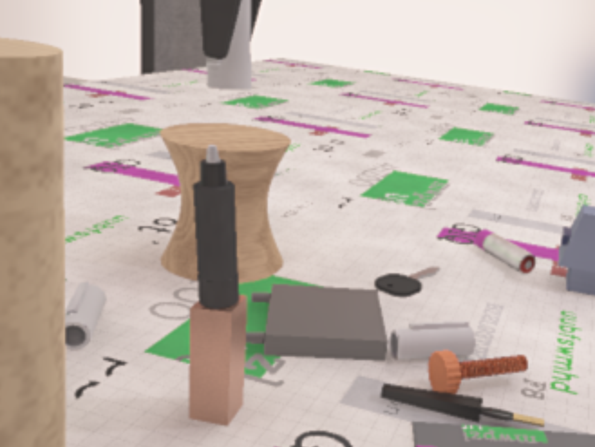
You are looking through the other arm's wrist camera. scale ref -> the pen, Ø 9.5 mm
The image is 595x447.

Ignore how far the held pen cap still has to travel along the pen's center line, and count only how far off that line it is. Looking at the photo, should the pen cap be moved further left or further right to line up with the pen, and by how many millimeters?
Further left, 6.4 mm

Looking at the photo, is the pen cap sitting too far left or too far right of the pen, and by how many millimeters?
Too far right, 6.4 mm
